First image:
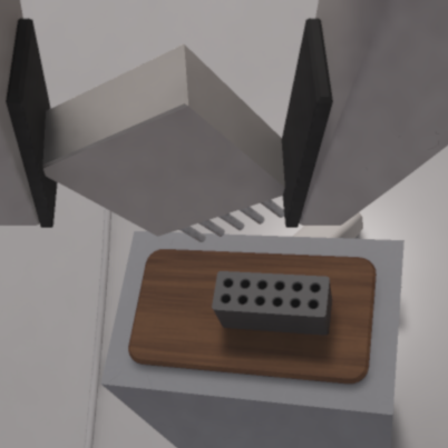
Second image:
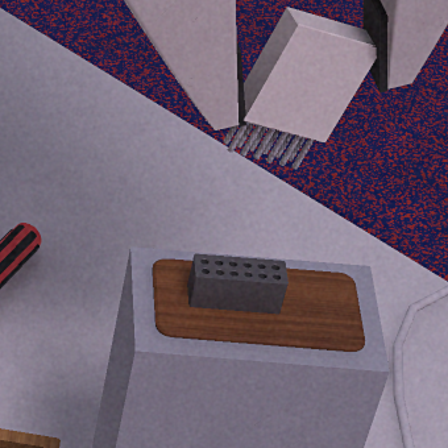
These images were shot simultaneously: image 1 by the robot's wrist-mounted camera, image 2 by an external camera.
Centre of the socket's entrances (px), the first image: (269,293)
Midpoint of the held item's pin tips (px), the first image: (249,213)
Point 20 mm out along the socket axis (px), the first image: (254,247)
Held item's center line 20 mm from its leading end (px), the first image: (178,162)
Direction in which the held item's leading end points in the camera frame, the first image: [0.56, 0.24, 0.79]
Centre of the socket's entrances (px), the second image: (240,268)
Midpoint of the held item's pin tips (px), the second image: (260,155)
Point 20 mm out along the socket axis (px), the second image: (256,207)
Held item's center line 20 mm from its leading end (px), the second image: (301,84)
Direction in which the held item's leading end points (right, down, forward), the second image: [-0.35, 0.76, 0.55]
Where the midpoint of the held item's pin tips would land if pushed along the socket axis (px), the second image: (233,264)
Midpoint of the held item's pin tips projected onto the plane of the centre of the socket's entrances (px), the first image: (277,300)
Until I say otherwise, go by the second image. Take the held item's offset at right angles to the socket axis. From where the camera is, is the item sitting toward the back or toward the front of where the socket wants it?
back
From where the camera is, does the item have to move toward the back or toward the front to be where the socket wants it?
front
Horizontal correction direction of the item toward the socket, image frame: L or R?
R
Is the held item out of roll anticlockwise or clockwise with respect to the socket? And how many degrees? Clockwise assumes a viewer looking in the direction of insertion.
11° anticlockwise
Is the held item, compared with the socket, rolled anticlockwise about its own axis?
Yes
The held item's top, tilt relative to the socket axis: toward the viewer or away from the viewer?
Away
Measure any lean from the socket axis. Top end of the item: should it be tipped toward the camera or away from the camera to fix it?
toward
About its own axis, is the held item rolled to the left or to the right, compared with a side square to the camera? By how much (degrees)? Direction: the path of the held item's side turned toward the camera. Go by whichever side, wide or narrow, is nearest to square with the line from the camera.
32° right
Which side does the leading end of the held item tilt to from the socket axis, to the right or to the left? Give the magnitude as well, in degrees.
15° left
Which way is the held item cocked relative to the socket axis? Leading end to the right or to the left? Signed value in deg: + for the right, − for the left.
-15
